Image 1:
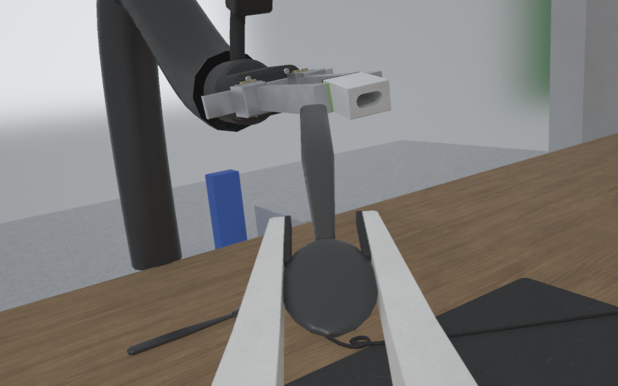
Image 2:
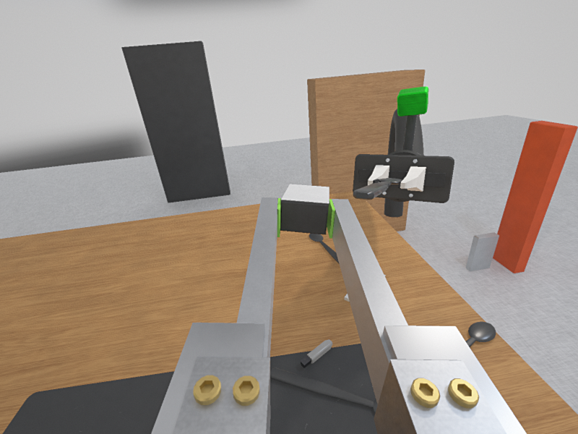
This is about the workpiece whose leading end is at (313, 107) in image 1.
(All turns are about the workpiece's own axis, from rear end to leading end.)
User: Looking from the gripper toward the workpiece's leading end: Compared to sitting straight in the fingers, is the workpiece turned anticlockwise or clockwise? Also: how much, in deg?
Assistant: anticlockwise, 0.8 degrees

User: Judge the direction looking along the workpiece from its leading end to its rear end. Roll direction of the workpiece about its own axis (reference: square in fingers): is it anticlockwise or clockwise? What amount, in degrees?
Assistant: clockwise, 0.8 degrees

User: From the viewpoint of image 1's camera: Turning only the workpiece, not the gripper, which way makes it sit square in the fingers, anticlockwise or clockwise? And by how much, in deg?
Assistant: clockwise, 0.8 degrees

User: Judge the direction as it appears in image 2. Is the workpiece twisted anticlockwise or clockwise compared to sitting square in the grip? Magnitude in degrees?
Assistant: clockwise, 0.8 degrees
